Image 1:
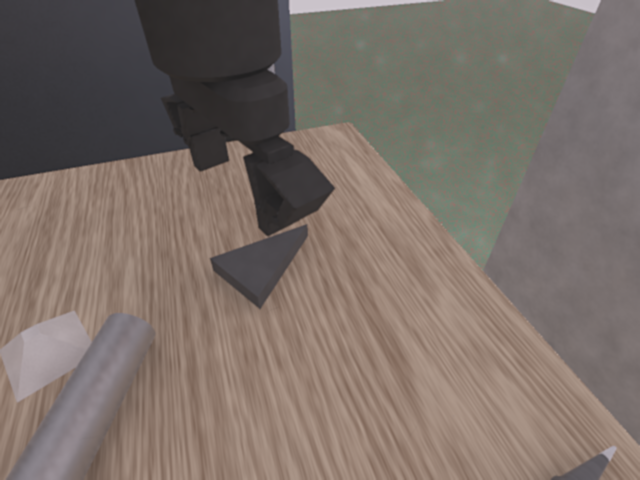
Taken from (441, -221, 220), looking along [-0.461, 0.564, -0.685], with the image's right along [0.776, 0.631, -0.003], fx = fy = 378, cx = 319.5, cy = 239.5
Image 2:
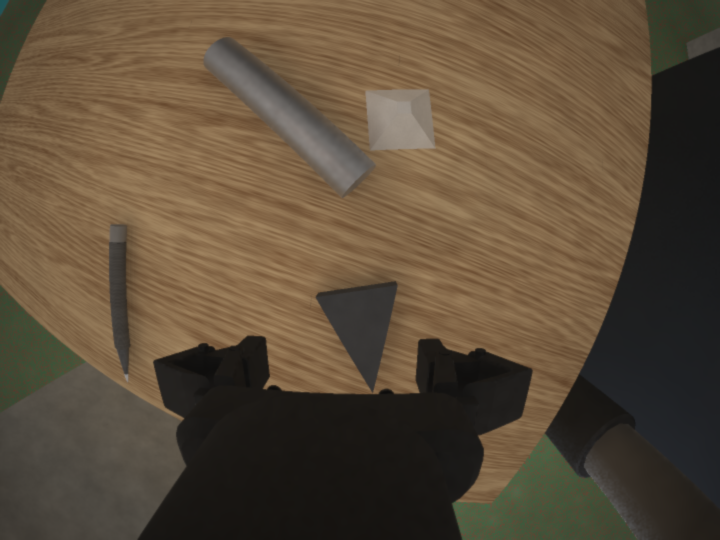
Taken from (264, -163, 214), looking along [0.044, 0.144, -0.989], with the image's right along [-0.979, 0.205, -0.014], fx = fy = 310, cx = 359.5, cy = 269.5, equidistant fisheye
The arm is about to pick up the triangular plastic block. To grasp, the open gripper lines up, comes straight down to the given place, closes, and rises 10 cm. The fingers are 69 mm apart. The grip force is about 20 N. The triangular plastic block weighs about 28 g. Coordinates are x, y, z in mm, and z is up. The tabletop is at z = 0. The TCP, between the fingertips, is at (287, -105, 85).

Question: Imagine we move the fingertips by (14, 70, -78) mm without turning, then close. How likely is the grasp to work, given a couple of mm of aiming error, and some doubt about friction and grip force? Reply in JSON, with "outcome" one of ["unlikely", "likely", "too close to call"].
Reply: {"outcome": "unlikely"}

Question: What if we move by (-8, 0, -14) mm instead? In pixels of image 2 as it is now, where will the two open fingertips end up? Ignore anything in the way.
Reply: (290, 344) and (427, 345)

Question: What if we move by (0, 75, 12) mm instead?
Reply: (307, 486) and (436, 486)
